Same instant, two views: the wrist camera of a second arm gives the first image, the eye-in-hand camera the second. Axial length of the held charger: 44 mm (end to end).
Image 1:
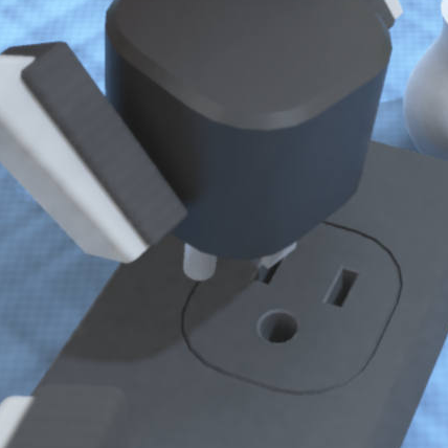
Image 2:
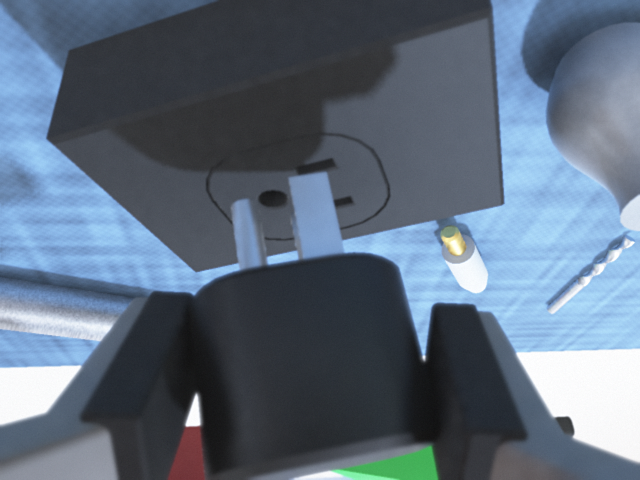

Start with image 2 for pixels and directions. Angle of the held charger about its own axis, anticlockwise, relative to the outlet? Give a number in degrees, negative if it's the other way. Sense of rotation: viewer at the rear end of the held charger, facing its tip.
-18
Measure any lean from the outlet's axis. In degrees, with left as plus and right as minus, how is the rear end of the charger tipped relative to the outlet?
-7°
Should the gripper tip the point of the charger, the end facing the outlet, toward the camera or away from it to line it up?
Away from it
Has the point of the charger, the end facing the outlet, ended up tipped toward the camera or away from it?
Toward the camera
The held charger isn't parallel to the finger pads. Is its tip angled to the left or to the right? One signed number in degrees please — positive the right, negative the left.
-13
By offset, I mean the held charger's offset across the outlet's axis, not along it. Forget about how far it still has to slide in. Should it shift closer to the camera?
No
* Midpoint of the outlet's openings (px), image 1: (293, 298)
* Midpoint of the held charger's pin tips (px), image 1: (226, 250)
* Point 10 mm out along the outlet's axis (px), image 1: (290, 258)
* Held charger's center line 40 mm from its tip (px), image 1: (249, 49)
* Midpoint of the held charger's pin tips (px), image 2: (278, 198)
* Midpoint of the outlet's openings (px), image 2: (300, 193)
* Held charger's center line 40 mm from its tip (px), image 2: (320, 436)
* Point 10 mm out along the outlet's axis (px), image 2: (302, 236)
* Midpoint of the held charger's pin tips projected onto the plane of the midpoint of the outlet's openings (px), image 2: (277, 162)
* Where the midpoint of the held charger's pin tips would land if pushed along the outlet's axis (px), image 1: (230, 283)
